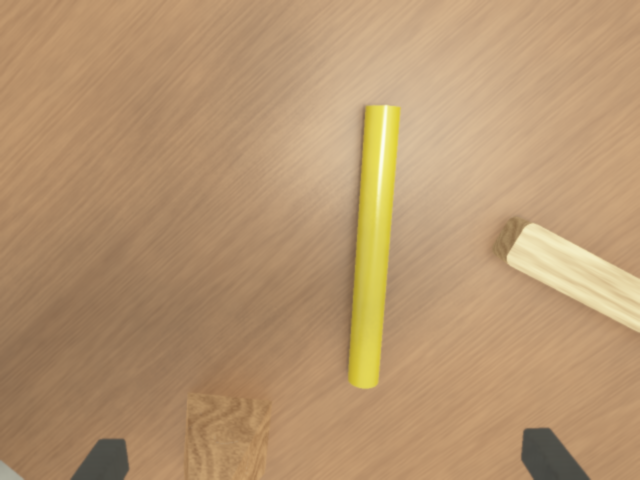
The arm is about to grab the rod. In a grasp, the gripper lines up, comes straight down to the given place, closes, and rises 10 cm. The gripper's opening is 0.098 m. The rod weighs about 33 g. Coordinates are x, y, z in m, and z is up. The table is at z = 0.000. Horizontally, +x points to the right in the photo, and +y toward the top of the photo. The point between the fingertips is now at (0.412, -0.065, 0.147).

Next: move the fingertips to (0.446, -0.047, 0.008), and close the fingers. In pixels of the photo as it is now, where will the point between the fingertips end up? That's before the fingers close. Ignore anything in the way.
(383, 245)

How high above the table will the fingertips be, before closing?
0.008 m

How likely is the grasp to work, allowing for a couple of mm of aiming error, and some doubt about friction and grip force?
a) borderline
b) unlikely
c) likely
c
